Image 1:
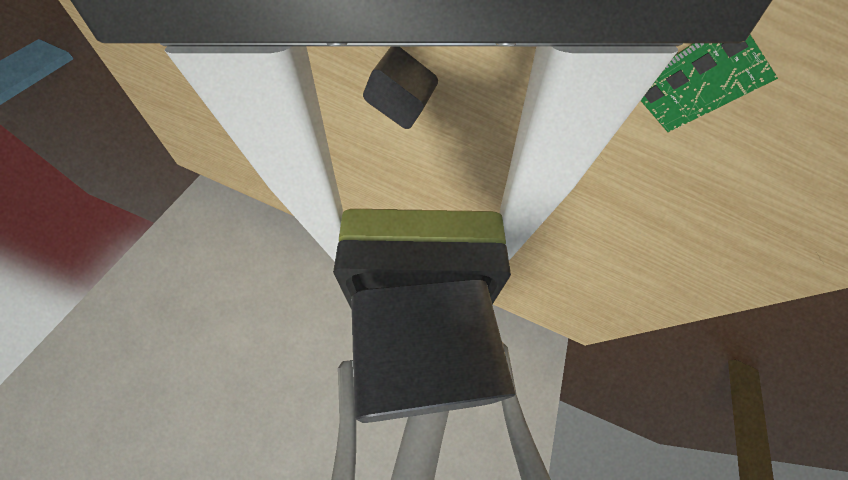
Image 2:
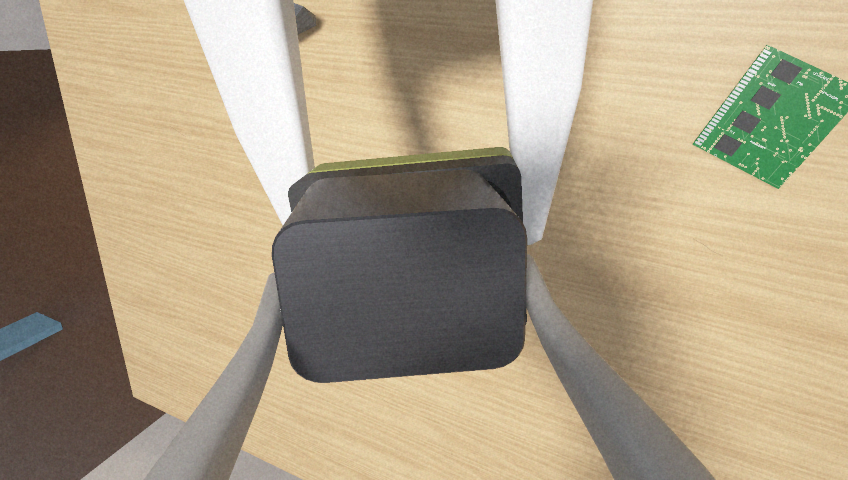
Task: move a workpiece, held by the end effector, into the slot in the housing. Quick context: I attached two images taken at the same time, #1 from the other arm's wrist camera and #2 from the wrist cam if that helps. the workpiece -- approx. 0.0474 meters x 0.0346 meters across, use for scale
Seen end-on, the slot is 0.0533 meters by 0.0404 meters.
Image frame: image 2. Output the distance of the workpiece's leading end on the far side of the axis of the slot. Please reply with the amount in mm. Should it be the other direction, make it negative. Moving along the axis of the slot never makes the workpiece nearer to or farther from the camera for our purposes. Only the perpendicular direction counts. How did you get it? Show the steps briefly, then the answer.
Image 2: leading end at (400, 238), slot at (410, 260)
Image 1: leading end at (418, 302), slot at (420, 296)
Let g be the gap along the axis, d the offset away from image 2's camera, and s the offset to the right in image 2
s ≈ -4.4 mm
In image 2 it looks -4.9 mm out along the axis: 0.4 g + 0.92 d + 0.04 s = -4.9
In image 1 it looks 2.1 mm out along the axis: 0.93 g + 0.34 d + 0.14 s = 2.1
Solving: g = 5.7 mm, d = -7.6 mm
So: -7.6
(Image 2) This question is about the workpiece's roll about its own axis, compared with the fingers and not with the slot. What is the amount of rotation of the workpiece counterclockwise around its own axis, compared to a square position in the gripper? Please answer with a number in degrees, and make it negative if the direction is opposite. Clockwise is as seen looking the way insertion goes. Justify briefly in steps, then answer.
Across its leading end, its midline runs from (311, 244) to (488, 232)
Square in the fingers, that would run from (311, 244) to (488, 232)
So it's rolled about 0°
So: 0
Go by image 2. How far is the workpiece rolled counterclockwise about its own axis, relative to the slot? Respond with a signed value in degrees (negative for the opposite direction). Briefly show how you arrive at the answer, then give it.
Across its leading end, its midline runs from (311, 244) to (488, 232)
Matched to the slot, that would run from (312, 249) to (487, 227)
So it's rolled about 3° clockwise
So: -3
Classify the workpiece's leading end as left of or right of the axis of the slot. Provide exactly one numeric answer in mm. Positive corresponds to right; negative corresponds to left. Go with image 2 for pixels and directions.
-4.4
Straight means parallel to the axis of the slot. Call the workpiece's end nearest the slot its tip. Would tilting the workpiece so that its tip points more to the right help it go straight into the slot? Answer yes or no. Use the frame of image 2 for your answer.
yes
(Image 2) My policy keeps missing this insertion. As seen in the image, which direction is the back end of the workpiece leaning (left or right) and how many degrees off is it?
Right, 7 degrees
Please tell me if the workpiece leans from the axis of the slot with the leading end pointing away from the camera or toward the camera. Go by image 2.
away
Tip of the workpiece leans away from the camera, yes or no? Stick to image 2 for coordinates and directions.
Yes
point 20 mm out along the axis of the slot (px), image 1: (420, 346)
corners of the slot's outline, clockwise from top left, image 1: (347, 274), (497, 276), (476, 313), (362, 312)
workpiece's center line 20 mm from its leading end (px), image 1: (425, 356)
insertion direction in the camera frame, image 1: [0.01, -0.87, 0.50]
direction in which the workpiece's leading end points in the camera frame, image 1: [-0.14, -0.86, 0.49]
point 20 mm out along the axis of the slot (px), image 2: (402, 292)
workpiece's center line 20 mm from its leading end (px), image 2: (402, 267)
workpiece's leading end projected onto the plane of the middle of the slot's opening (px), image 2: (402, 231)
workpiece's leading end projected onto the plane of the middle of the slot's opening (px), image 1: (418, 288)
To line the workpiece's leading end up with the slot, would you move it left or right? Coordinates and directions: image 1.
right
